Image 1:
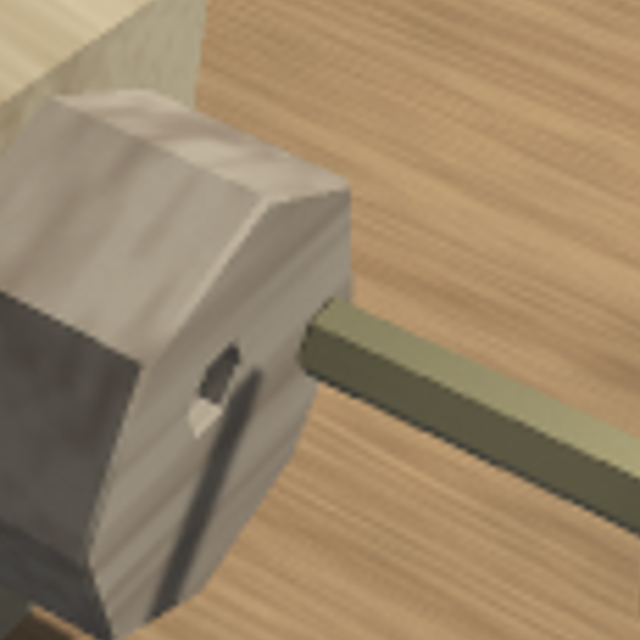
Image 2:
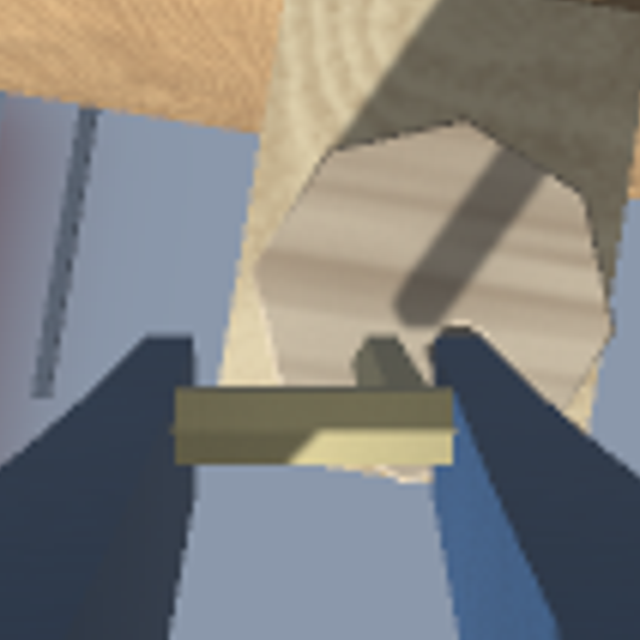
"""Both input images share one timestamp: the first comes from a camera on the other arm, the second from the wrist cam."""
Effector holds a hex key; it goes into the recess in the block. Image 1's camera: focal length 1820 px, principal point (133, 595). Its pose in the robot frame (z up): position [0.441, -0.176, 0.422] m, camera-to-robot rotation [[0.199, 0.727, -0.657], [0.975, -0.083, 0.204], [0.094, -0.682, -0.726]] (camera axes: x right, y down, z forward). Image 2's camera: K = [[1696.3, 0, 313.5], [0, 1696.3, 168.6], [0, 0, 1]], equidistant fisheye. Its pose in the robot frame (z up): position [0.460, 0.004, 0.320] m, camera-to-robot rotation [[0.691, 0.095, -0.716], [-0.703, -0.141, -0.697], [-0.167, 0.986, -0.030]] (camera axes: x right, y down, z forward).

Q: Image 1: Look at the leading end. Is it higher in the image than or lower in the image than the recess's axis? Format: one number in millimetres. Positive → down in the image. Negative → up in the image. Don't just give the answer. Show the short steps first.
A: Leading end at (316, 334), recess at (215, 389)
Gap along the axis ≈ 3.6 mm
Pushed straight in, it lands at (276, 314)
Its miss has a component of 93.4 px up in the image
Scale that way ≈ 13.15 px/mm
Offset = 93.4 / 13.15 = 7.1 mm
Answer: -7.1

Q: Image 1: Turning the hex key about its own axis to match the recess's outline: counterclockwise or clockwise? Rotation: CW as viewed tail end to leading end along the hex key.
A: clockwise

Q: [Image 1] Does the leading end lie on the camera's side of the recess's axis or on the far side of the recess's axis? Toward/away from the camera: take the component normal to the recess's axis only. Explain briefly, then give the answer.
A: Leading end at (316, 334), recess at (215, 389)
Gap along the axis ≈ 3.6 mm
Pushed straight in, it lands at (276, 314)
Its miss has a component of 21.7 px away from the camera
Scale that way ≈ 4.27 px/mm
Offset = 21.7 / 4.27 = 5.1 mm
Answer: far side
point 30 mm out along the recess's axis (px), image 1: (571, 569)
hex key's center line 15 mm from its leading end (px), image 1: (487, 415)
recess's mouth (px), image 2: (459, 354)
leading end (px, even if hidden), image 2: (381, 362)
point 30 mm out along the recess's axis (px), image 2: (485, 379)
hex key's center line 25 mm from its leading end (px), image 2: (392, 387)
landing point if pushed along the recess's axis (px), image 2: (380, 359)
